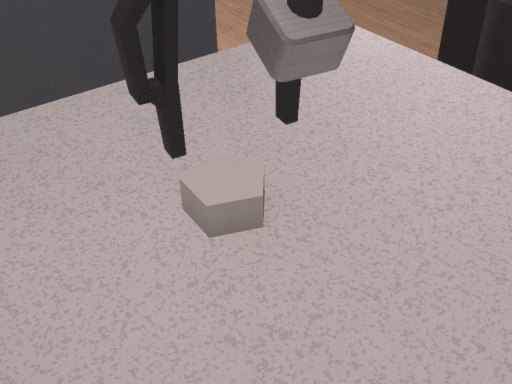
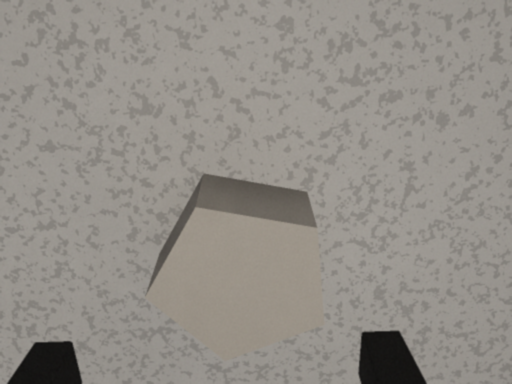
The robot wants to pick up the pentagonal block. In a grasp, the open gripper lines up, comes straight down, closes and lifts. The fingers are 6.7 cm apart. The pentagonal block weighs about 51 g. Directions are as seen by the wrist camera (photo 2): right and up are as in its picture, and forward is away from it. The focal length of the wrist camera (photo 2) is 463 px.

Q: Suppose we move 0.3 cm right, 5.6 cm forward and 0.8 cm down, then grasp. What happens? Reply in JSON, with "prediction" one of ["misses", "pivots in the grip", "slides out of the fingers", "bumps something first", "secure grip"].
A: {"prediction": "slides out of the fingers"}
